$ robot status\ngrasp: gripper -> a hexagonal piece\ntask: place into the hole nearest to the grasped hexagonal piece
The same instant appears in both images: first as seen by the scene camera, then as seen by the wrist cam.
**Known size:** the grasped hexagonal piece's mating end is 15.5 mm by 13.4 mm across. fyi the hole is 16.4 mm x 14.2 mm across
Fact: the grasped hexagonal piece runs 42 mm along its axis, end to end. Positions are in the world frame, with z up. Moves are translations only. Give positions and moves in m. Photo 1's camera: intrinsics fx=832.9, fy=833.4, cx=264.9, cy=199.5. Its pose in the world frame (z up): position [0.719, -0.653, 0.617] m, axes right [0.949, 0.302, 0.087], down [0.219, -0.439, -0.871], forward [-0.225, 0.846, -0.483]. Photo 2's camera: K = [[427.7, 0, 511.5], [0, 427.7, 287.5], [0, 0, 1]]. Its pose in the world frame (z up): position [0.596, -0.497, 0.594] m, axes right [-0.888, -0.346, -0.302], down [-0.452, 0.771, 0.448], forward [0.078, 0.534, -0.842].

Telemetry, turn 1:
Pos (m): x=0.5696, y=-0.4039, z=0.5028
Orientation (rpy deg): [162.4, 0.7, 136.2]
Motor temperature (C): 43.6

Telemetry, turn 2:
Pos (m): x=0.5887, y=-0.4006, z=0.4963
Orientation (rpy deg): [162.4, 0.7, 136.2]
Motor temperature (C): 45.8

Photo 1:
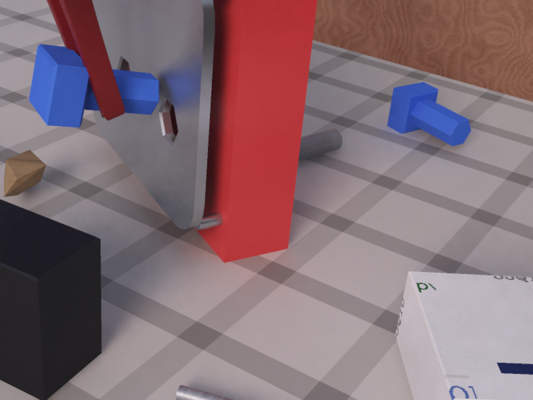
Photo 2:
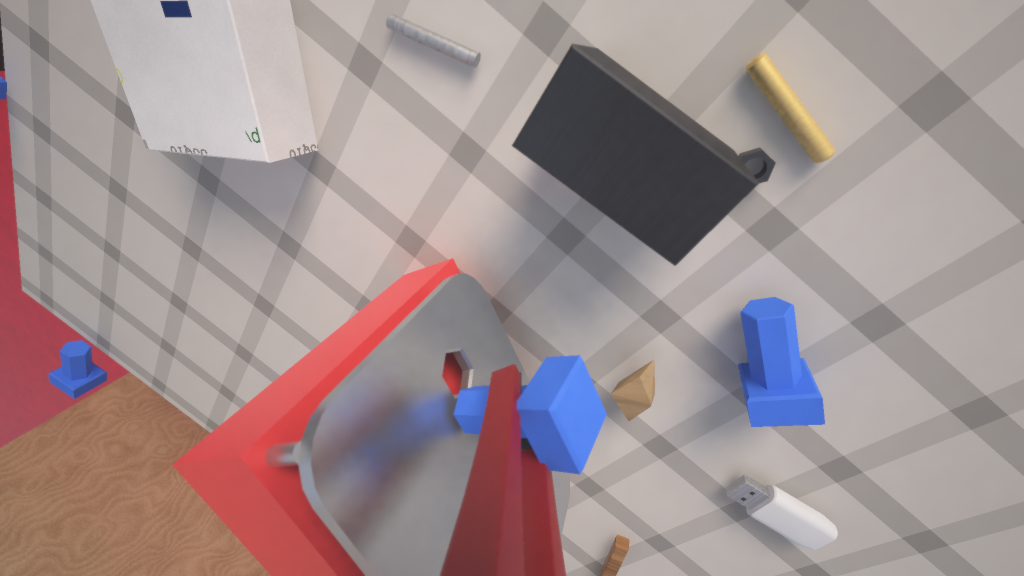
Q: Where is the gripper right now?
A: x=0.5887, y=-0.4006, z=0.4963
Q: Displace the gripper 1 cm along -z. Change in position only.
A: x=0.0000, y=0.0000, z=-0.0100
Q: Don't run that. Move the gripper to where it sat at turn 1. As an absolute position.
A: x=0.5696, y=-0.4039, z=0.5028
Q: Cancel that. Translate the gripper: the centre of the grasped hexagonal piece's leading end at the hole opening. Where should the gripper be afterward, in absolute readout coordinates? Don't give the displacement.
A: x=0.5976, y=-0.4055, z=0.4891
